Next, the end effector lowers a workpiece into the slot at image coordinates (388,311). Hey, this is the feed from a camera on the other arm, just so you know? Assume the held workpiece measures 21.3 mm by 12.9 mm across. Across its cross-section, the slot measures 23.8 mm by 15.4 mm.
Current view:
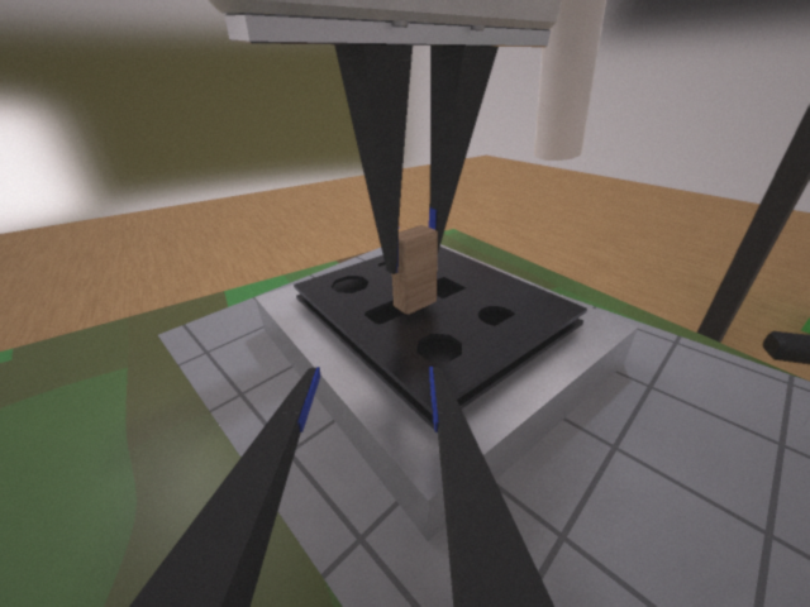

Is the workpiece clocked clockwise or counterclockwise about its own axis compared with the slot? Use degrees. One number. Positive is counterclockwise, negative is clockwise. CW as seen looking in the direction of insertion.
0
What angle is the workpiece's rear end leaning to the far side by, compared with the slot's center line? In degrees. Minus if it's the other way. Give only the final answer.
-1
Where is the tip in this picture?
(415, 303)
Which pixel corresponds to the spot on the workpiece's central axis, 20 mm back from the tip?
(414, 269)
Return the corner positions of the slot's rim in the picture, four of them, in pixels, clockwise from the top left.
(361, 313), (397, 298), (414, 309), (378, 325)
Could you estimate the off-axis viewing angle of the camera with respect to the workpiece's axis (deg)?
58°
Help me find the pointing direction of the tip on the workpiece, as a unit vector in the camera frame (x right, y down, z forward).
[0.04, 0.84, 0.53]
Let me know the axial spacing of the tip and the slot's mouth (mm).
3 mm
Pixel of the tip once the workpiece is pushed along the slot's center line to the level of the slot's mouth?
(415, 309)
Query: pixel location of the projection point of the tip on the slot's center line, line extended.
(388, 305)
